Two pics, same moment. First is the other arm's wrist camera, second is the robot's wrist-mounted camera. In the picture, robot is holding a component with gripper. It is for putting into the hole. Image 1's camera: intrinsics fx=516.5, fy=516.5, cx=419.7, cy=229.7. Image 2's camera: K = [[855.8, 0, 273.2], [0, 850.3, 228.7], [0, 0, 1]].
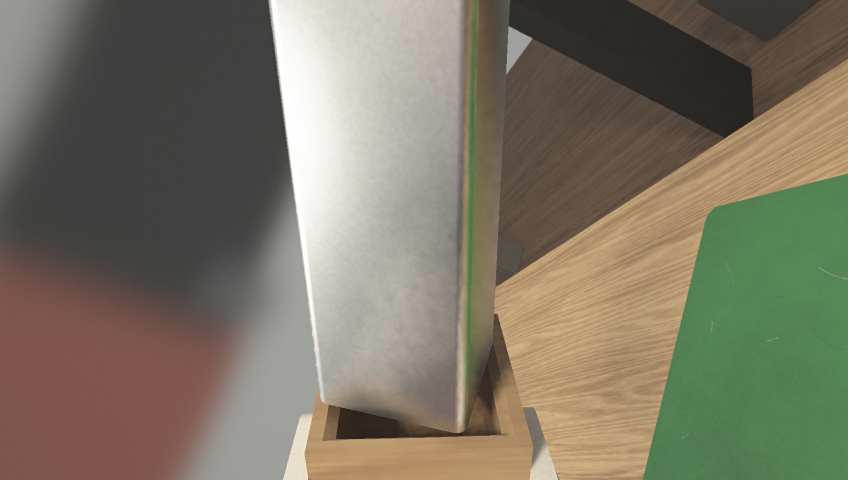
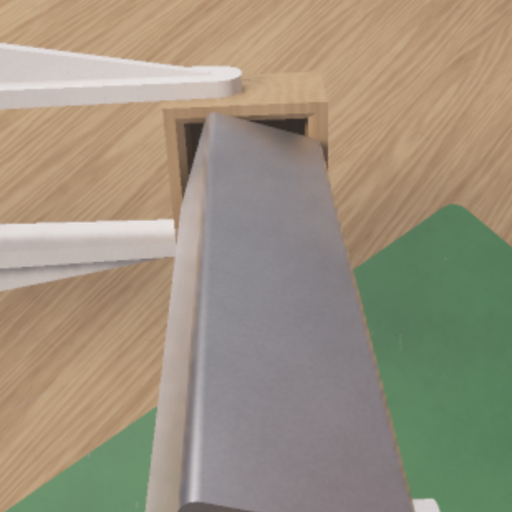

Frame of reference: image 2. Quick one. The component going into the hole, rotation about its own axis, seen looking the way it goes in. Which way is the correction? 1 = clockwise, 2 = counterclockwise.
2
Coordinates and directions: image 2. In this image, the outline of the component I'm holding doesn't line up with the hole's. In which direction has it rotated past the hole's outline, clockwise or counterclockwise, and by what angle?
Clockwise, 19°.
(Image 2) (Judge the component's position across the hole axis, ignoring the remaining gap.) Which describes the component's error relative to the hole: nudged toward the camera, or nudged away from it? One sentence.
It's nudged toward the camera.
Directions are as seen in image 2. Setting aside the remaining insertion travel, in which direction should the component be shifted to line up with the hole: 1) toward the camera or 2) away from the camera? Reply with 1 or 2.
2
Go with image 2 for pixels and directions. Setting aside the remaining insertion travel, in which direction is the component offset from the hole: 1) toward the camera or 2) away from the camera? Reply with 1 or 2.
1
